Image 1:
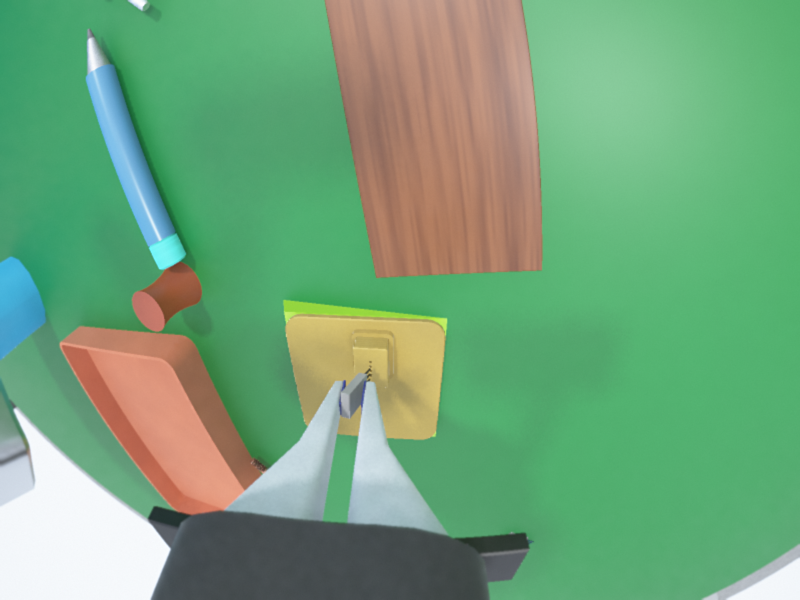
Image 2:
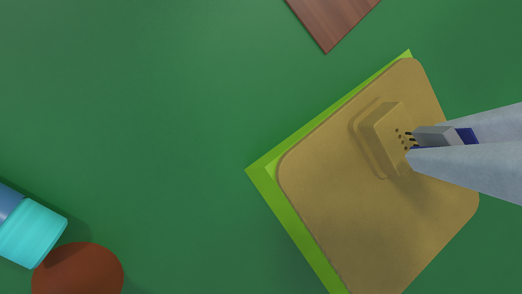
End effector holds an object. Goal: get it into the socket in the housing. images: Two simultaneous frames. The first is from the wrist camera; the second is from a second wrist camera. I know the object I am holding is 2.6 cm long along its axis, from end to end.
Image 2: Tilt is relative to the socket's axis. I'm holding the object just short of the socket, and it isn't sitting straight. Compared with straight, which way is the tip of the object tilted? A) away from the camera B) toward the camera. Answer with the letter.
A
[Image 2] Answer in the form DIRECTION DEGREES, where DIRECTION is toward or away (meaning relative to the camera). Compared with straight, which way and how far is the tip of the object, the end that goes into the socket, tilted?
away 19
